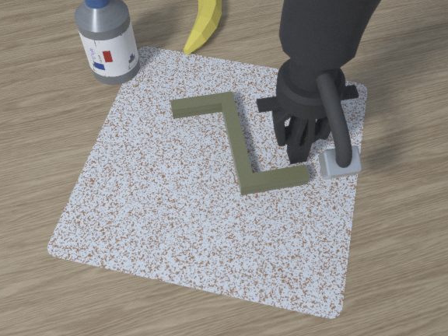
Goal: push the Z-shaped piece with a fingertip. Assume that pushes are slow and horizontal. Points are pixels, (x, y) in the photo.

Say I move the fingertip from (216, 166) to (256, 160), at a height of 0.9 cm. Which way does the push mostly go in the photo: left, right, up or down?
right

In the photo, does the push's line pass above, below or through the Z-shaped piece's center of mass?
Below it

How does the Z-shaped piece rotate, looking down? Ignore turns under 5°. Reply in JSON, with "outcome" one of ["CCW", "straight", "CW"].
{"outcome": "CCW"}
